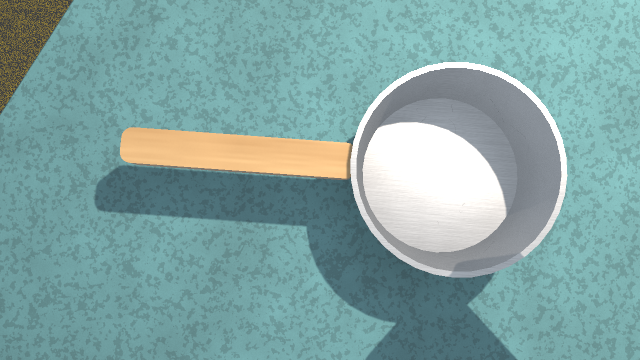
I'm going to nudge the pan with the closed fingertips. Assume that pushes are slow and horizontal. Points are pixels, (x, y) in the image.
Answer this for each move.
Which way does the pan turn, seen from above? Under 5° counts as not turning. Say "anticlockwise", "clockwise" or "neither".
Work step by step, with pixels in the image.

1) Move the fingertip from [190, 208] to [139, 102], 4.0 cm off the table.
Center of mass: [427, 171]
Looking along the push, its line passes 14.7 cm left of the center of mass.
Pushing on the left turns it clockwise.
Answer: clockwise
